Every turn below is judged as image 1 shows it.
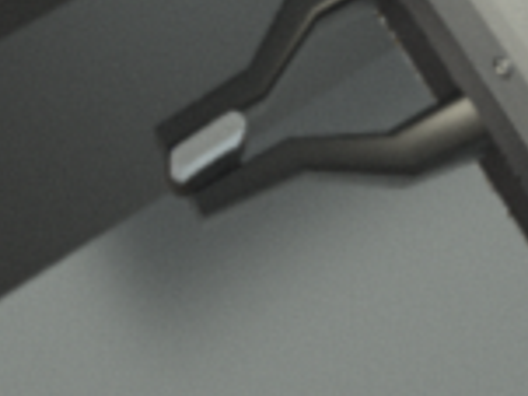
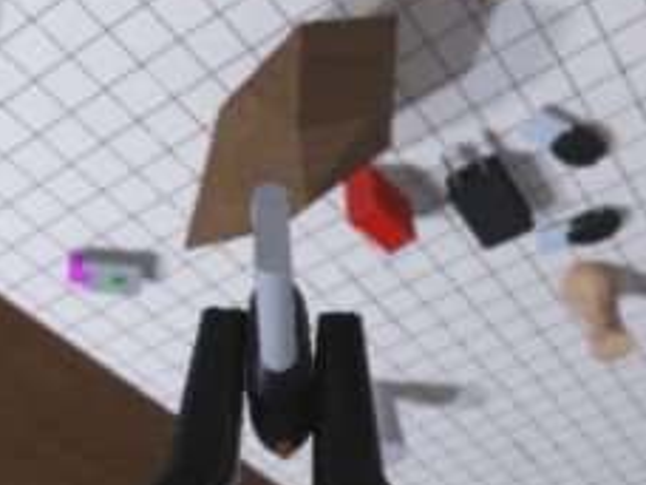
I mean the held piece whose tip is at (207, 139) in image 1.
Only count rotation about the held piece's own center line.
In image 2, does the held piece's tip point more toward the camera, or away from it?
toward
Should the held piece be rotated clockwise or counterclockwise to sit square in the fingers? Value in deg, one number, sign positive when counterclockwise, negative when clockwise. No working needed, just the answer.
-4
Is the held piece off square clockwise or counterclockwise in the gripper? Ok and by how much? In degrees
4° counterclockwise
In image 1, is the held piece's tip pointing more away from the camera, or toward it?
toward
